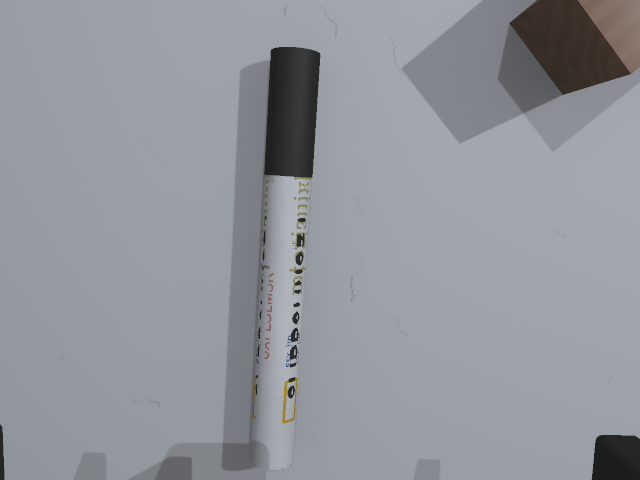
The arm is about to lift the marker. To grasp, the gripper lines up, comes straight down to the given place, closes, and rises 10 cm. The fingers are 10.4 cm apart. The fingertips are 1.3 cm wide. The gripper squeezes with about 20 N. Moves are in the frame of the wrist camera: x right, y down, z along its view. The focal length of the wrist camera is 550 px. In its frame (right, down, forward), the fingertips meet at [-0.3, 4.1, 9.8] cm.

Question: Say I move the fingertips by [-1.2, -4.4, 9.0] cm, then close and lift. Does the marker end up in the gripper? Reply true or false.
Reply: true

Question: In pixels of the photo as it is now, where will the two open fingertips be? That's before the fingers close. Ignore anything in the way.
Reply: [121, 225] and [426, 234]

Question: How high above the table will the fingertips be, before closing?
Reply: 0.6 cm

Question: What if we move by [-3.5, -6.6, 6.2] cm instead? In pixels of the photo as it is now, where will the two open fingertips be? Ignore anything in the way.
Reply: [5, 149] and [365, 161]

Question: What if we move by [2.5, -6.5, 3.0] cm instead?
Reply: [187, 131] and [632, 146]
